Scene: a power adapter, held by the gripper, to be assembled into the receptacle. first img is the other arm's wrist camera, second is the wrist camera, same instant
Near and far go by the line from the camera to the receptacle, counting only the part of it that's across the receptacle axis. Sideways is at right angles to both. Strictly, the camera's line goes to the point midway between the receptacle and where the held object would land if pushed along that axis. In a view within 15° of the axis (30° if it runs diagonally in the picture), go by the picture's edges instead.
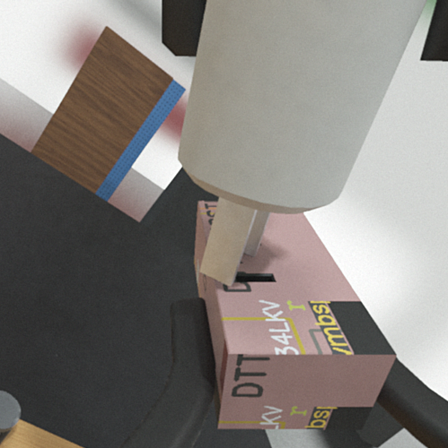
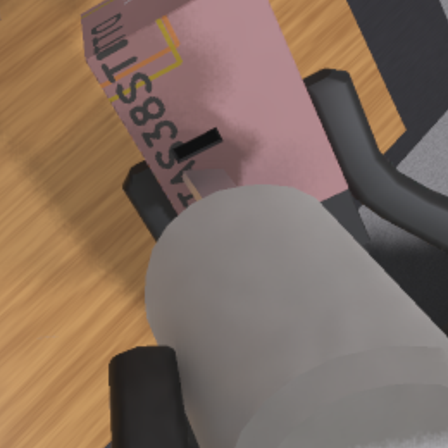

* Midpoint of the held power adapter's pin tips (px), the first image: [229, 264]
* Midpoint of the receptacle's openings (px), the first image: [248, 258]
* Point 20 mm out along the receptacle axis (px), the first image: [262, 166]
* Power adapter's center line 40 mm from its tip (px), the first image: [298, 40]
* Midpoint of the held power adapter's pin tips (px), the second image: [197, 209]
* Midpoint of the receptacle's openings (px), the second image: [214, 177]
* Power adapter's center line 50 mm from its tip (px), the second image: [339, 431]
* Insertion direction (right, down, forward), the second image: [-0.04, -0.59, 0.81]
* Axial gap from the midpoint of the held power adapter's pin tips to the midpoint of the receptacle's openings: 1 mm
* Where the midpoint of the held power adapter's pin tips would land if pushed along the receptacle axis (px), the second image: [196, 205]
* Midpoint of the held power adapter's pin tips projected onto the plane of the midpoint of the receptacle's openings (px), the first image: [228, 268]
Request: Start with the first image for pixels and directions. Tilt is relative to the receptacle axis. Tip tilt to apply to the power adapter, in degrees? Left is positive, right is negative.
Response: -9°
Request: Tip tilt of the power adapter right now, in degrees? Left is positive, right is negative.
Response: +9°
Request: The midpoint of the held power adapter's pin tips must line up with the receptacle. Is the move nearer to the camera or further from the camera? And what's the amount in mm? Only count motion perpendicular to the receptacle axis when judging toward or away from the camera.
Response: Further, 4 mm
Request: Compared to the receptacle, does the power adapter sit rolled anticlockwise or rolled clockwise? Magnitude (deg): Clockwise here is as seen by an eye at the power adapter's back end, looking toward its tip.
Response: Clockwise, 32°
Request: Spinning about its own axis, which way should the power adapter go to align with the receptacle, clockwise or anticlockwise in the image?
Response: It should go anticlockwise.
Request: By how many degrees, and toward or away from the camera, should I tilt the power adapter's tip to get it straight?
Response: 3 degrees, away from the camera.
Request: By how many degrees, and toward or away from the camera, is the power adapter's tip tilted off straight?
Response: 3 degrees, toward the camera.
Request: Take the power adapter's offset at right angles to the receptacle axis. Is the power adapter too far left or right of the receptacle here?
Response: left
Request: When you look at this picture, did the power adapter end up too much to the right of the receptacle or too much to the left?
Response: left
